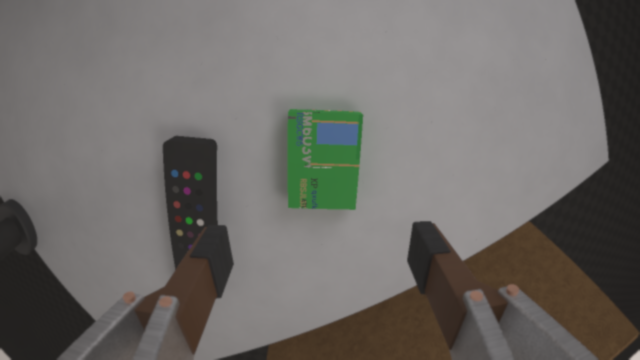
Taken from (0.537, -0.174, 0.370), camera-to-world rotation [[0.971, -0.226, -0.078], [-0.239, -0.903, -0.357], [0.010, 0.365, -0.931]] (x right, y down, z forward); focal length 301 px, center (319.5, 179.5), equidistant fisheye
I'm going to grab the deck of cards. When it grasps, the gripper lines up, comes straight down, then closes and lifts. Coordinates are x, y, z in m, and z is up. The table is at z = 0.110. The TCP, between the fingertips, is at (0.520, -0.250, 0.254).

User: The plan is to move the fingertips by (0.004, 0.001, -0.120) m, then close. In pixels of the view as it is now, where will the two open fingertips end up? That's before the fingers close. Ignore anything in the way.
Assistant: (271, 162) and (373, 160)

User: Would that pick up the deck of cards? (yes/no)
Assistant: no

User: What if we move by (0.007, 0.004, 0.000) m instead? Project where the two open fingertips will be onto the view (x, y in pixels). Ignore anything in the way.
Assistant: (240, 235) and (422, 231)

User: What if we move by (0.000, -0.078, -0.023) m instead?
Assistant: (284, 319) and (409, 314)

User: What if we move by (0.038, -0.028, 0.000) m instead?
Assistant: (322, 277) and (478, 265)

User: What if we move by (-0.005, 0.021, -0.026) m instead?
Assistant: (220, 187) and (382, 184)

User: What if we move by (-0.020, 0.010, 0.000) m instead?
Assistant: (187, 234) and (365, 234)

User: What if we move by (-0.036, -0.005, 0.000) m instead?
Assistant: (174, 263) and (338, 266)

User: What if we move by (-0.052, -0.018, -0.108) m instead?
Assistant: (215, 203) and (313, 202)

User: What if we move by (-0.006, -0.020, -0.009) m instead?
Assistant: (238, 269) and (396, 266)
